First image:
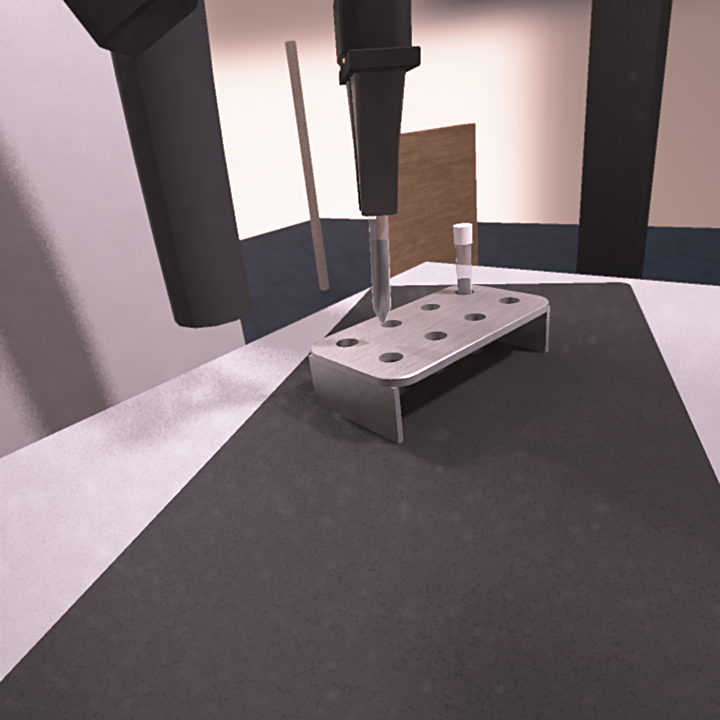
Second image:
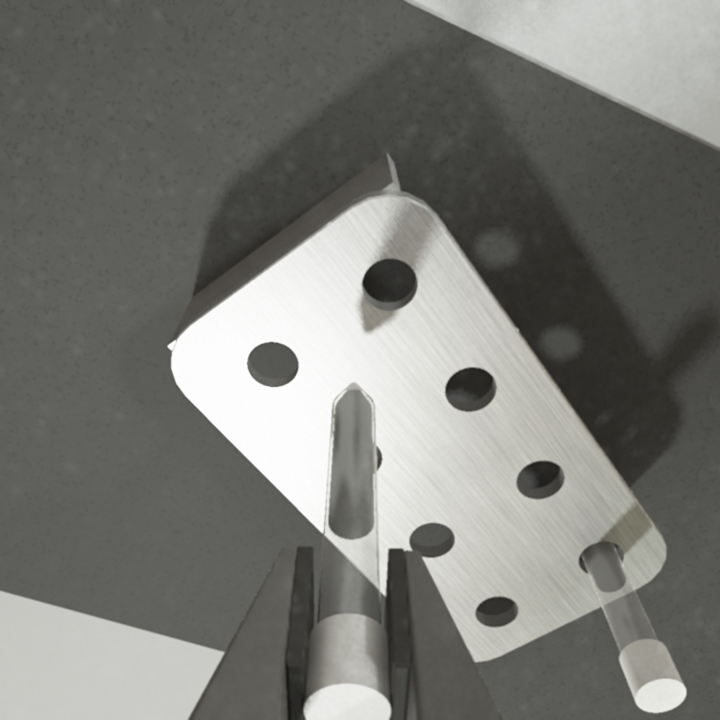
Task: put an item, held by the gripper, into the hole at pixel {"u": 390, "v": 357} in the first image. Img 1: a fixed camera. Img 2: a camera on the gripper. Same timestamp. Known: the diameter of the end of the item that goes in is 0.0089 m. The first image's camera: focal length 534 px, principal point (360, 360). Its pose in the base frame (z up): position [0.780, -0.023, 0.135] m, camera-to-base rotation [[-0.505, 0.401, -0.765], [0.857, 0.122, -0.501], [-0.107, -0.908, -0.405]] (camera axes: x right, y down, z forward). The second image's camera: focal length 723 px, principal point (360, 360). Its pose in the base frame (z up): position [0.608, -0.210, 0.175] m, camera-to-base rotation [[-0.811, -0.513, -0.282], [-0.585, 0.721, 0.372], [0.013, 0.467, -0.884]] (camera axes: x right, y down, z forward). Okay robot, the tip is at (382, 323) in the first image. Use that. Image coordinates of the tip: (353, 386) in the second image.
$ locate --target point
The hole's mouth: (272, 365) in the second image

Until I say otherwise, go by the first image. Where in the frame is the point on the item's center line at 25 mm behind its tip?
(380, 274)

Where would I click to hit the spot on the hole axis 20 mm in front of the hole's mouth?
(387, 317)

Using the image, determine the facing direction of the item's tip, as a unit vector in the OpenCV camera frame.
[0.06, 0.91, 0.42]

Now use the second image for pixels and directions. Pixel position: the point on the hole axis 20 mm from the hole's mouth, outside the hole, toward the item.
(263, 412)

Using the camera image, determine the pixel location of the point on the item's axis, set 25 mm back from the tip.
(352, 460)

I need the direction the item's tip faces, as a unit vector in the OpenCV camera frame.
[0.00, -0.51, 0.86]

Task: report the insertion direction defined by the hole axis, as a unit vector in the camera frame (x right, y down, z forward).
[-0.01, -0.47, 0.88]

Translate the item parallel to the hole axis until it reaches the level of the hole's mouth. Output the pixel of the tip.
(353, 362)

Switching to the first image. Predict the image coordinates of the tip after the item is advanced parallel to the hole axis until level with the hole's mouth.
(384, 343)

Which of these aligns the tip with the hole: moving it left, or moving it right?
right

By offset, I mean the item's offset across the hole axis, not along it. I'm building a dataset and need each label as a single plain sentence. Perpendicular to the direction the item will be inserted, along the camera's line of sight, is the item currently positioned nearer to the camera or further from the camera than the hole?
It is positioned further from the camera.

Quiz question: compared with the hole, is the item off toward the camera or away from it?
Away from it

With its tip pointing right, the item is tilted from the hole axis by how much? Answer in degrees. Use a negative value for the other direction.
-3

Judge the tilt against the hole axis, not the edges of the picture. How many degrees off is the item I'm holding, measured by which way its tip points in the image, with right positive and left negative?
-3°

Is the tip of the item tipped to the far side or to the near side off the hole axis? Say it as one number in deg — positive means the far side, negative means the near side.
1

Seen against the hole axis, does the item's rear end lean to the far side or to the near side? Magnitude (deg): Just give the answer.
near side, 1°

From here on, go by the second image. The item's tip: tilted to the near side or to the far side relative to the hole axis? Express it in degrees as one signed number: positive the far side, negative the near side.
-3
